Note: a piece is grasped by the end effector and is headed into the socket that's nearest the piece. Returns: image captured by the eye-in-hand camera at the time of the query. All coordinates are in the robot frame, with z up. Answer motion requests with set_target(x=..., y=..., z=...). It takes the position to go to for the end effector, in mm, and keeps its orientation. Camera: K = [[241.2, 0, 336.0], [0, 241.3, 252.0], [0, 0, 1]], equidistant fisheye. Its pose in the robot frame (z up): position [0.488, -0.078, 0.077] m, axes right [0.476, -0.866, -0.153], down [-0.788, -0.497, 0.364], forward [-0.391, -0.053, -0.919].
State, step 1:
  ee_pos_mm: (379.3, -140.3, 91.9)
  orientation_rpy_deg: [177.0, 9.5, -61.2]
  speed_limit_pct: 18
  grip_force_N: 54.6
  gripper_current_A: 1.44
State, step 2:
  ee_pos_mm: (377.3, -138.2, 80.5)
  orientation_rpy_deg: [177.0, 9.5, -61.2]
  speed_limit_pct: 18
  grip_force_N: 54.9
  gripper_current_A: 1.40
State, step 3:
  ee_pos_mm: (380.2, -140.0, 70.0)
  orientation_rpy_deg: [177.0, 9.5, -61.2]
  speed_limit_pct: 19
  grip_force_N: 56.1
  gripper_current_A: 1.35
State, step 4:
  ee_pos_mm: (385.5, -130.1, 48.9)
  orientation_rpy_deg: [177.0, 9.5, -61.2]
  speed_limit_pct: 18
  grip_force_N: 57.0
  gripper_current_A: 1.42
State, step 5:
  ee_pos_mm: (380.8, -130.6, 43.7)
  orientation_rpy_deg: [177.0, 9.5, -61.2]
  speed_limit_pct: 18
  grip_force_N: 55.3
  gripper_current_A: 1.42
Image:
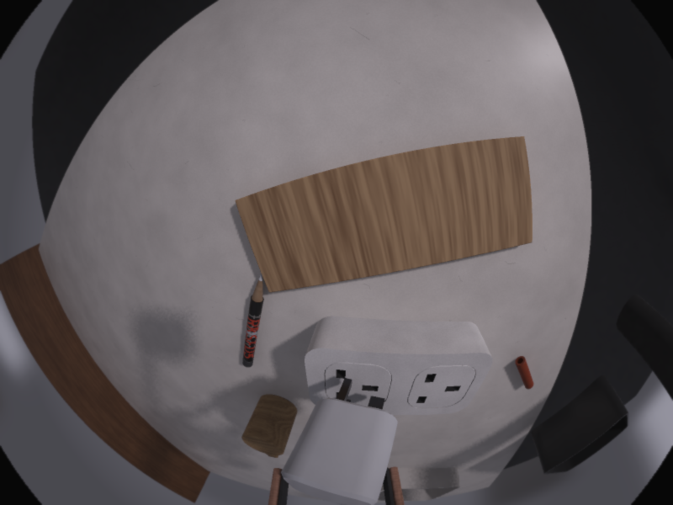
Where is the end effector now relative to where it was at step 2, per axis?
(3.5, 7.6, -36.8)
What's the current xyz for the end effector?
(380.8, -130.6, 43.7)
